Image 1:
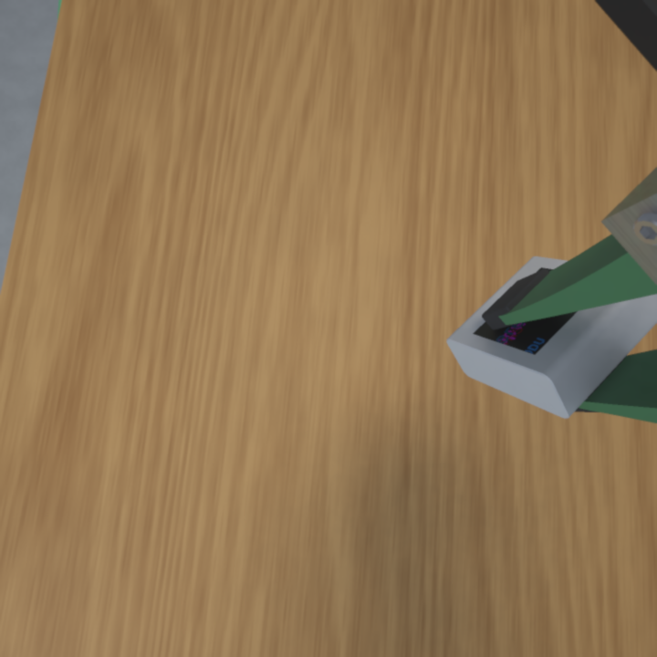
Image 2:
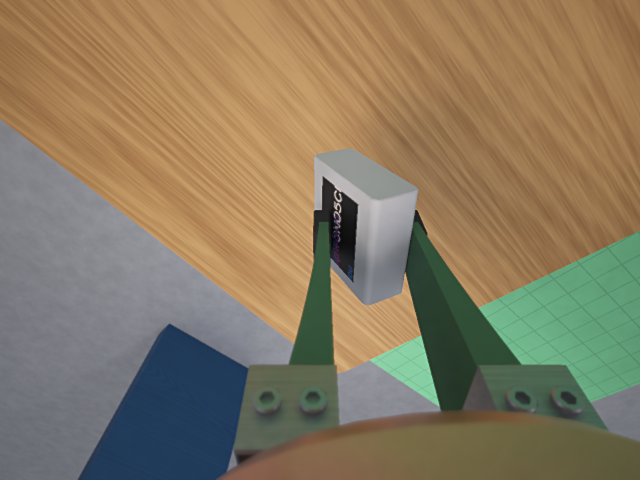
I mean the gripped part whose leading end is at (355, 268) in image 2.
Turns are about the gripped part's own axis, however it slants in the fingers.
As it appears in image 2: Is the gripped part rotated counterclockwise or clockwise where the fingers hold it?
counterclockwise
